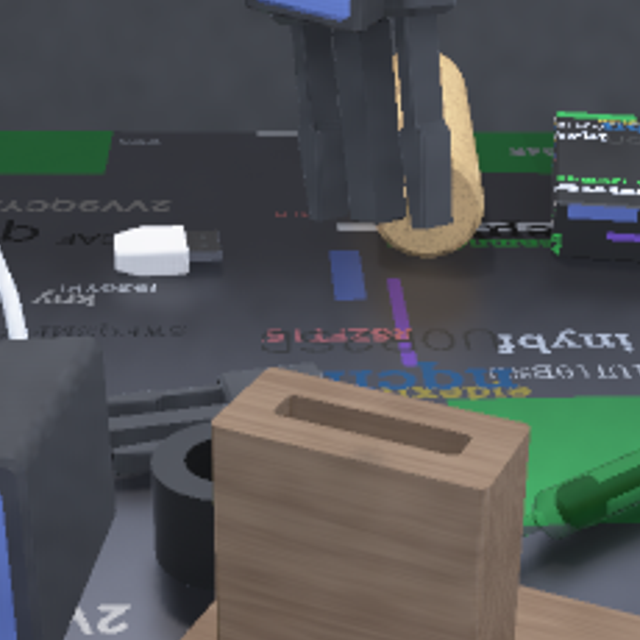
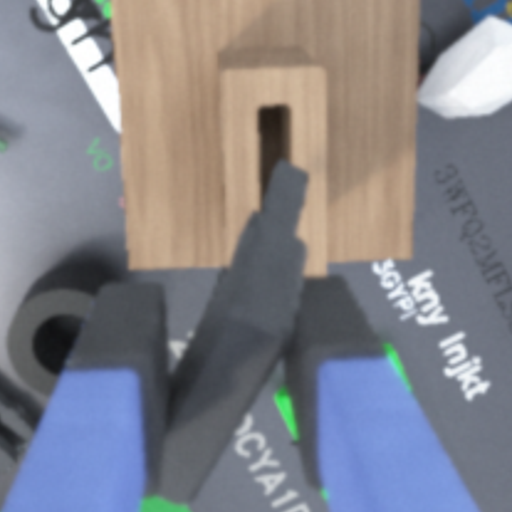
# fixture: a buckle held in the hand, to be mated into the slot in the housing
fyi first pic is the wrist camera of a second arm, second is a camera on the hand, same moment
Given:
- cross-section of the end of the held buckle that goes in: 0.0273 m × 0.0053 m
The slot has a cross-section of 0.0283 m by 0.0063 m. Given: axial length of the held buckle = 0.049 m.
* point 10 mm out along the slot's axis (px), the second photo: [279, 192]
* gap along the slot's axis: 28.8 mm
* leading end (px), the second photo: [261, 228]
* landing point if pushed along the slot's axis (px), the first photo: [374, 409]
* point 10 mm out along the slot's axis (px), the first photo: [373, 361]

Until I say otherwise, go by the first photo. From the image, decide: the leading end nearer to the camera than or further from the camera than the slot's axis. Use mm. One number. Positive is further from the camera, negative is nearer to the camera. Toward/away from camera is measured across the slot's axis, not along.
4.4

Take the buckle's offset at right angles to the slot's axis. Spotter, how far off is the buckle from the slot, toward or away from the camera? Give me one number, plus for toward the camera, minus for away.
-4.4 mm
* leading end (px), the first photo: [379, 221]
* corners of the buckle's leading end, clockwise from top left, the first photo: [308, 219], [339, 214], [454, 223], [423, 229]

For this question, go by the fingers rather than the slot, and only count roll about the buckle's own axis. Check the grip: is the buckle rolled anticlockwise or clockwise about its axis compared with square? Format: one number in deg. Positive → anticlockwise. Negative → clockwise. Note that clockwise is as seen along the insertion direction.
-26
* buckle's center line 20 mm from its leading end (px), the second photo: [243, 291]

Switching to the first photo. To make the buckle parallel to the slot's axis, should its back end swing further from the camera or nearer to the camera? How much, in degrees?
15 degrees nearer
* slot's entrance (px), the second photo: [275, 180]
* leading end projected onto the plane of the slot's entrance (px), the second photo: [253, 188]

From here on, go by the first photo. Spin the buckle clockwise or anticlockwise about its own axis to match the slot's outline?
anticlockwise
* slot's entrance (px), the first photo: [371, 424]

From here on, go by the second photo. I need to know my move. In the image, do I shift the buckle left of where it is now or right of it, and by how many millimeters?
Right of it, 4.2 mm

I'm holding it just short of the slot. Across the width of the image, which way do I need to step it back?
To the right.

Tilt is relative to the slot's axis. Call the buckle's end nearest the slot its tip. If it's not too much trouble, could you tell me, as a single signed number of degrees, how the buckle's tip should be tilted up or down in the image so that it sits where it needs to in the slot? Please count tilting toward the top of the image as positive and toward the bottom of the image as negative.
-12°

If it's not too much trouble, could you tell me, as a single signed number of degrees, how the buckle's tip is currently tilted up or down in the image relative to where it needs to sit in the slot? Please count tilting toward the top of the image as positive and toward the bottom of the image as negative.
+12°
